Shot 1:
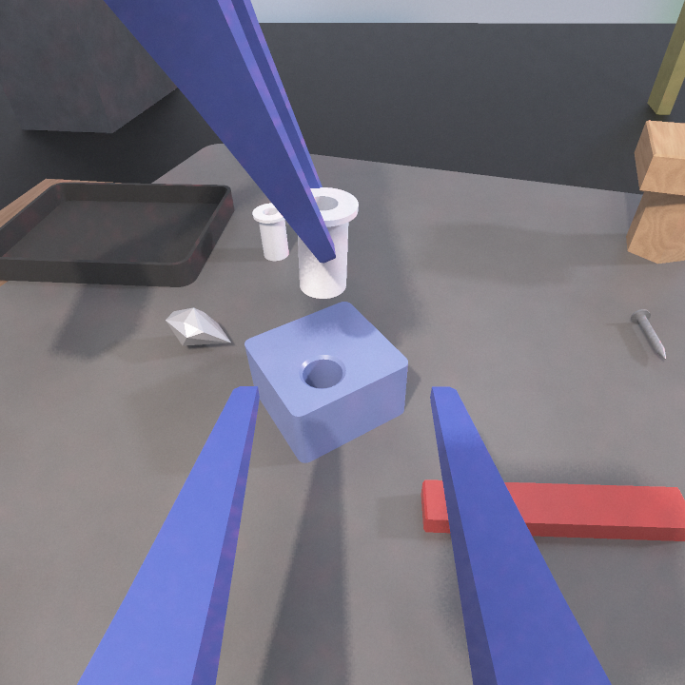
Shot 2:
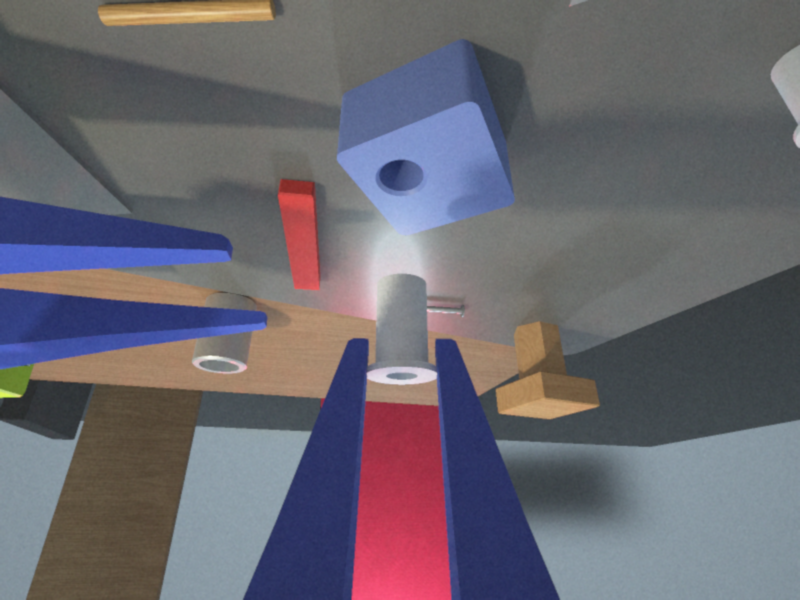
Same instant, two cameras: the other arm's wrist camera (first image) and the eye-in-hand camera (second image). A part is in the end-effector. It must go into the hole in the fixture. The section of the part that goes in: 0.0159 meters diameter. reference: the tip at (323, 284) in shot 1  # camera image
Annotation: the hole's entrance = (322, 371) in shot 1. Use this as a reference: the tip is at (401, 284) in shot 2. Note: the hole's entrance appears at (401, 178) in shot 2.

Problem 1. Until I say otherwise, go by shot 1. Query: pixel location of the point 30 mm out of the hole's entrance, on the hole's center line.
(317, 313)
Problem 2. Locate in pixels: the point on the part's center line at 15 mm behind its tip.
(322, 246)
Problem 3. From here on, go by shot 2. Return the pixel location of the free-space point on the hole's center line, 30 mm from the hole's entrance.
(401, 248)
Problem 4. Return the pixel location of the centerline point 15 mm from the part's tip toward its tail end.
(401, 328)
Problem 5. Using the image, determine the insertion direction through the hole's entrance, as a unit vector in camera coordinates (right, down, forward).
[0.00, -0.89, 0.45]
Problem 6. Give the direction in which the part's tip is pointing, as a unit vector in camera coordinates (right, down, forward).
[0.00, -0.92, 0.40]
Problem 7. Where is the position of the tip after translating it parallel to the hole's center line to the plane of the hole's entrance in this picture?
(401, 183)
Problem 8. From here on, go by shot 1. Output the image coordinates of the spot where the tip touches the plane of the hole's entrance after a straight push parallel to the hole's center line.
(329, 370)
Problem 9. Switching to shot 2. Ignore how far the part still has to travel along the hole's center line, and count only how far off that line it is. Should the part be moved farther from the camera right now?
No
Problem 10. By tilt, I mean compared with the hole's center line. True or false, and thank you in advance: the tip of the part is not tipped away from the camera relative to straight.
True
